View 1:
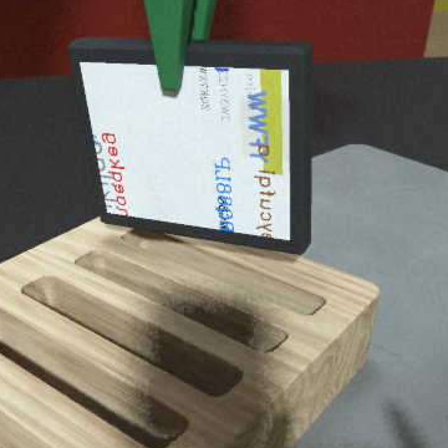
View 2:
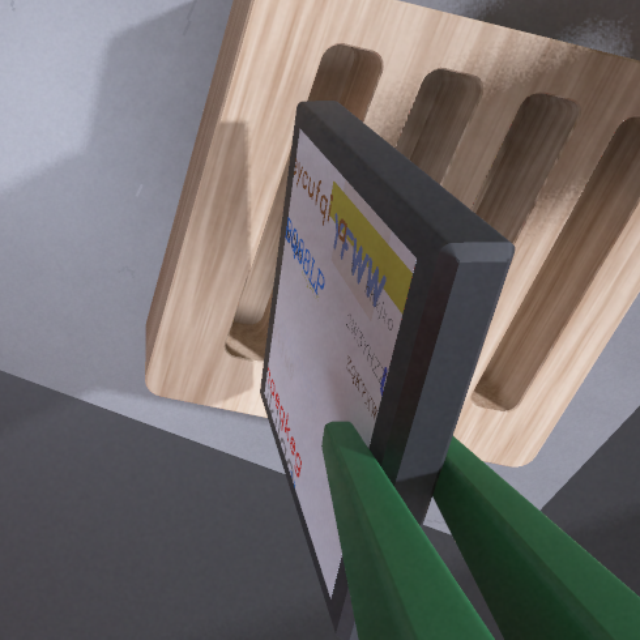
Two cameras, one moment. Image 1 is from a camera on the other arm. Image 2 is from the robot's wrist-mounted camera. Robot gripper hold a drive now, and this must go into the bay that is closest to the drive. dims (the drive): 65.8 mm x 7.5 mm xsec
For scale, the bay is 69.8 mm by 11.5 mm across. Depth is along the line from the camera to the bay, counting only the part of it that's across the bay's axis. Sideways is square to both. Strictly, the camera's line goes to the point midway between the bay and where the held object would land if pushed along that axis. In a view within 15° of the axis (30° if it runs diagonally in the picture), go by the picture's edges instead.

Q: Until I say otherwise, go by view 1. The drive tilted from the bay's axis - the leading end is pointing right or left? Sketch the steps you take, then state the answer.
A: Leading end at (200, 234)
30 mm back along its center line: (190, 137)
If it were straight, that would be at (201, 136)
The difference has a component of 11.0 px left
At about 3.7 px/mm, that's 11.0 / 3.7 = 3.0 mm
Its back end leans asin(3.0 / 30) = 6° that way, so its leading end points right
=> Right
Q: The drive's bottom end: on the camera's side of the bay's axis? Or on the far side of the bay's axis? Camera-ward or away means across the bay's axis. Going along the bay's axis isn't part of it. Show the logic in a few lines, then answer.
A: View 1: leading end at (200, 234), bay at (215, 265)
View 2: leading end at (293, 263), bay at (296, 220)
Let g be the gap along the axis, d the offset away from view 1's camera, and s the offset to the right in view 1
s ≈ -4.8 mm
In view 1 it looks 8.9 mm out along the axis: 0.86 g + 0.51 d + 0.01 s = 8.9
In view 2 it looks -4.8 mm across the axis (right is positive): -0.98 d + 0.17 s = -4.8
Solving: g = 8.0 mm, d = 4.1 mm
=> Far side
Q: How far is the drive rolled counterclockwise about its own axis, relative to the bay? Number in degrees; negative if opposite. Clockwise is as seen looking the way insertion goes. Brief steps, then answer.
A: Across its leading end, its midline runs from (109, 220) to (303, 251)
Matched to the bay, that would run from (123, 211) to (292, 263)
So it's rolled about 13° counterclockwise
=> 13
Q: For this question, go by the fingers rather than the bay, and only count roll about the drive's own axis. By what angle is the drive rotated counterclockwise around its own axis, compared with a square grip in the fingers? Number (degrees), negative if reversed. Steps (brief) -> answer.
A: Across its leading end, its midline runs from (109, 220) to (303, 251)
Square in the fingers, that would run from (109, 220) to (303, 251)
So it's rolled about 0°
=> 0
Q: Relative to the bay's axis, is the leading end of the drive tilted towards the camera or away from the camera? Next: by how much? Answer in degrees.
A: Away, 1°
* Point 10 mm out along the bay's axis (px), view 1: (216, 235)
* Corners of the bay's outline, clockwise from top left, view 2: (327, 41), (387, 55), (270, 364), (222, 354)
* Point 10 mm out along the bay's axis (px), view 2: (307, 239)
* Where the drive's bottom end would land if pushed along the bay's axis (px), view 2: (284, 247)
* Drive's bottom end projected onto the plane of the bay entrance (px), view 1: (199, 258)
